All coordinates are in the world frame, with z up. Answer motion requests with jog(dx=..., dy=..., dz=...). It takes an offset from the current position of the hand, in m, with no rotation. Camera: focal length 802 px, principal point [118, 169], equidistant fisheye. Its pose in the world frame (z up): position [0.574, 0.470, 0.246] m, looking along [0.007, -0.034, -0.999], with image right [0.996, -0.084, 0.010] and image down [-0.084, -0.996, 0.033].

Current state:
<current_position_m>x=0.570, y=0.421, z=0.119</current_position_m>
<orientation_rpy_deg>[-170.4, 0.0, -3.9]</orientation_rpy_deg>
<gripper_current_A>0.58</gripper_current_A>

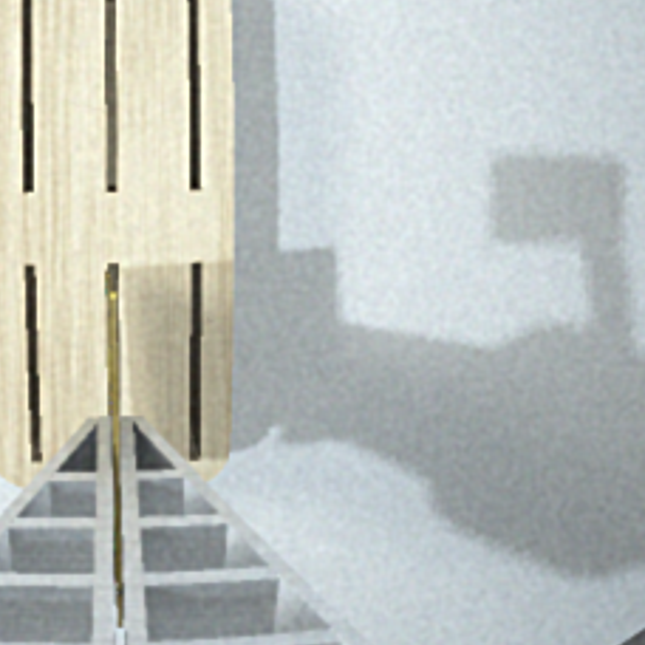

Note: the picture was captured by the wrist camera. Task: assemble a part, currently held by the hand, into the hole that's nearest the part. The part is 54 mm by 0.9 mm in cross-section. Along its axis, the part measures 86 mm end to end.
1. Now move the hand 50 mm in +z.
jog(dx=0.000, dy=0.000, dz=0.050)
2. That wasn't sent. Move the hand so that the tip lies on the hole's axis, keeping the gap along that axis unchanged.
jog(dx=0.001, dy=-0.001, dz=0.000)
